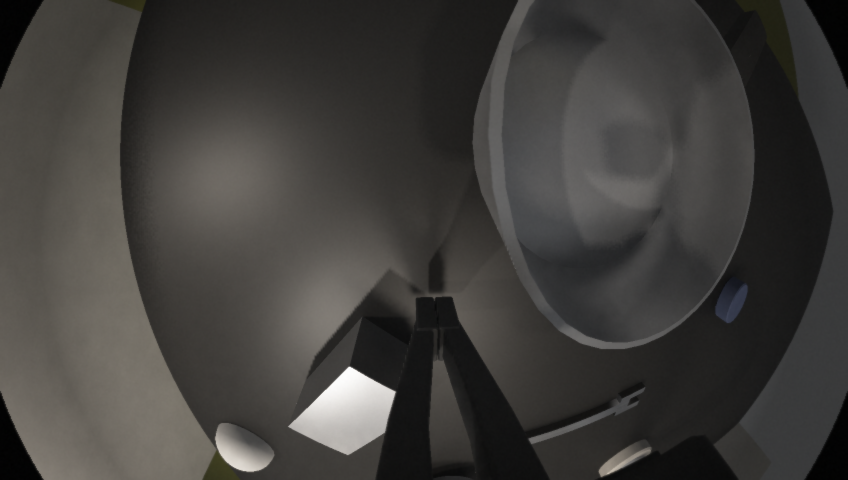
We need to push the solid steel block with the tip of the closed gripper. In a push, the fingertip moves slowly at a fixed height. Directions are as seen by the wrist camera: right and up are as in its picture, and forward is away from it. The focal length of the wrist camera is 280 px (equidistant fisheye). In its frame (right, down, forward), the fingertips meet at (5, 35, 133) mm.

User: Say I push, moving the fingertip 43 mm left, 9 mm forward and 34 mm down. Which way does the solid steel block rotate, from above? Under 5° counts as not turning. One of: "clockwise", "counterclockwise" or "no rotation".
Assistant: counterclockwise
